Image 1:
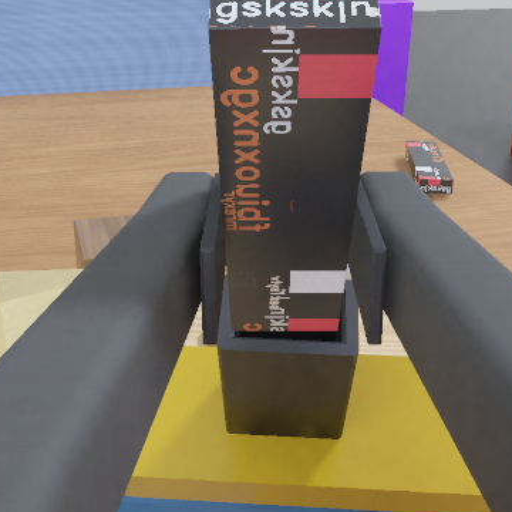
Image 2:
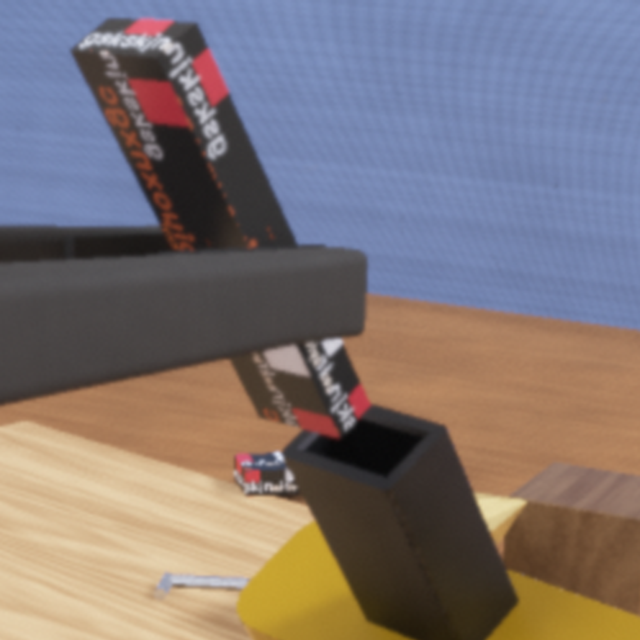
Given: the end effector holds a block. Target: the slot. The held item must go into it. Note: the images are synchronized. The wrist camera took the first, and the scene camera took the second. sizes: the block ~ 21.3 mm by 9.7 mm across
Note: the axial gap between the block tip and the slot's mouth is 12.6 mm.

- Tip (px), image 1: (284, 310)
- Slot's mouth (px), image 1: (288, 313)
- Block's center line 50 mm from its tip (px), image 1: (289, 150)
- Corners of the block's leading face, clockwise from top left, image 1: (232, 289), (334, 289), (337, 331), (231, 331)
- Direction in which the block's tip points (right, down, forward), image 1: [0.01, 0.59, 0.81]
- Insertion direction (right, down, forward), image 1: [0.01, 0.59, 0.81]
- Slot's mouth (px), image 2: (362, 440)
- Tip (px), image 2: (314, 411)
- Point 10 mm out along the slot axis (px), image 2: (344, 402)
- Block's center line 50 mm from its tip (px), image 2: (206, 189)
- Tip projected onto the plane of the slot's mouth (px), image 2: (338, 460)
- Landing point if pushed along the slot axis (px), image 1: (283, 338)
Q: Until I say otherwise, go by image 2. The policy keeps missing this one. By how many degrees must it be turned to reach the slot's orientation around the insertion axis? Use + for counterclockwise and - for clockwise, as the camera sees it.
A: -3.2°
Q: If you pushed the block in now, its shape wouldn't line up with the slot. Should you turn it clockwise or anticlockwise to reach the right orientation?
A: Turn it clockwise.
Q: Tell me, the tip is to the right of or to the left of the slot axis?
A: Left
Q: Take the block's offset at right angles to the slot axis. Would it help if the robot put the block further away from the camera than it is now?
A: Yes
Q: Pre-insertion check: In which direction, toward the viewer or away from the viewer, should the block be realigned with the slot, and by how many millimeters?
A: Away from the viewer, 2 mm
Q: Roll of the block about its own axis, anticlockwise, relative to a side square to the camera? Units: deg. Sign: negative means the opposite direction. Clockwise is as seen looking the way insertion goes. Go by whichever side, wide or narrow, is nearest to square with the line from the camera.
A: +34.7
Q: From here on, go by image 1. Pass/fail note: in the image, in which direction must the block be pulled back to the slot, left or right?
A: Right
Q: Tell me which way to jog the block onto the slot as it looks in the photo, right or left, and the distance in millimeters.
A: Right, 1 millimeter
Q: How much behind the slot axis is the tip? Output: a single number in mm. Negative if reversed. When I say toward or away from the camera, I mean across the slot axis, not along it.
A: -6
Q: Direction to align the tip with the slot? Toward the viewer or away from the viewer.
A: Away
